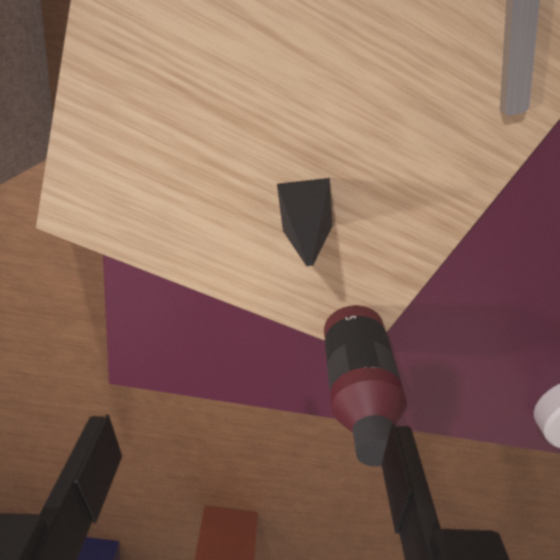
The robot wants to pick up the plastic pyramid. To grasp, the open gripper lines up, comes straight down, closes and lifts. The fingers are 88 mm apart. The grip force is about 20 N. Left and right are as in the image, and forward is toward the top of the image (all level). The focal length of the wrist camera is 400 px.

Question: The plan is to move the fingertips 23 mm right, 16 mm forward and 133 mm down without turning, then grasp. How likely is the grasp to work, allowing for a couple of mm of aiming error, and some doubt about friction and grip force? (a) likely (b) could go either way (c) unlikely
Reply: b
